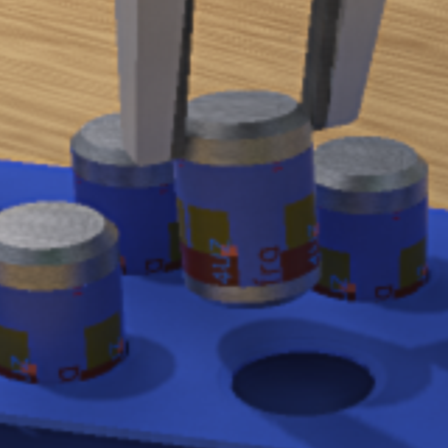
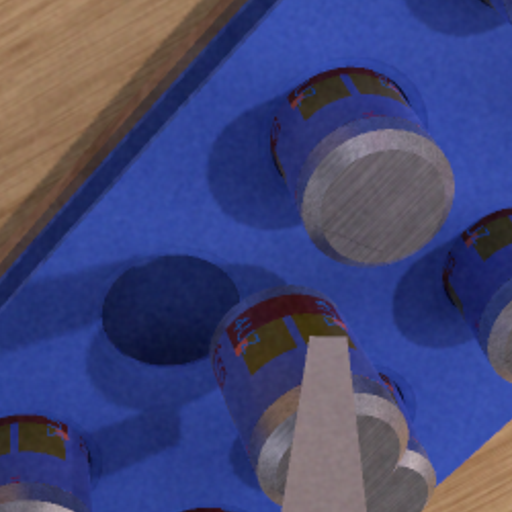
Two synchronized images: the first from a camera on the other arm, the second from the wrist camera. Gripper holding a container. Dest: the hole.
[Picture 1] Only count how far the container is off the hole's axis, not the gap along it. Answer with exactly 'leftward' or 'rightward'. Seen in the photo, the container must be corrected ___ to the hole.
rightward
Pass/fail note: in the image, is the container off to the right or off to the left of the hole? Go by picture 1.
Off to the left
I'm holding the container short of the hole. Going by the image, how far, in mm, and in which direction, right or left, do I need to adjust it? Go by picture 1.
7 mm, right
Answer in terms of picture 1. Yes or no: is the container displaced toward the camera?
No
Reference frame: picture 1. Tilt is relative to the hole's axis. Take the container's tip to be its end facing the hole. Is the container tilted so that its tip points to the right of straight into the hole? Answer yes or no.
yes
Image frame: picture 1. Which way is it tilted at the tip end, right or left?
right
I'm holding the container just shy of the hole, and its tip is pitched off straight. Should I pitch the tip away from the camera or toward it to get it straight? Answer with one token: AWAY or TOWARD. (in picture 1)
AWAY
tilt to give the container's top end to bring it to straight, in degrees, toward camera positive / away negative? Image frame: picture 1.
+5°
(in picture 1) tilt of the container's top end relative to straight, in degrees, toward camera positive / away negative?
-5°
